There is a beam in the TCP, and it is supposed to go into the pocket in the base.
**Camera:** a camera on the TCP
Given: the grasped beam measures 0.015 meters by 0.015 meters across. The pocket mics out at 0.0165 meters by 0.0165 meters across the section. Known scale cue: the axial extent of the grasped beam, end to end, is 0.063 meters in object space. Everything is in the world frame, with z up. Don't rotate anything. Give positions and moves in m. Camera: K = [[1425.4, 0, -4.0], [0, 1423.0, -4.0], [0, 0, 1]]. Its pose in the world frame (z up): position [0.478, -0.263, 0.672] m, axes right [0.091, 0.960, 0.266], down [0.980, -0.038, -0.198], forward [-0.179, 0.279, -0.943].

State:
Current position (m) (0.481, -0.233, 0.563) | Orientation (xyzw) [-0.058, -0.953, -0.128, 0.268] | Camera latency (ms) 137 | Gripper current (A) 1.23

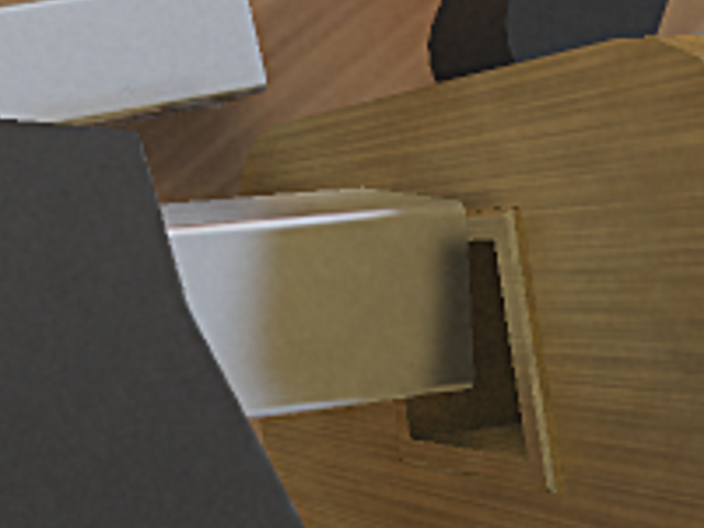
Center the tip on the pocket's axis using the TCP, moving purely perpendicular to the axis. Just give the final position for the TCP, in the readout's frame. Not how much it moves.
(0.486, -0.233, 0.566)
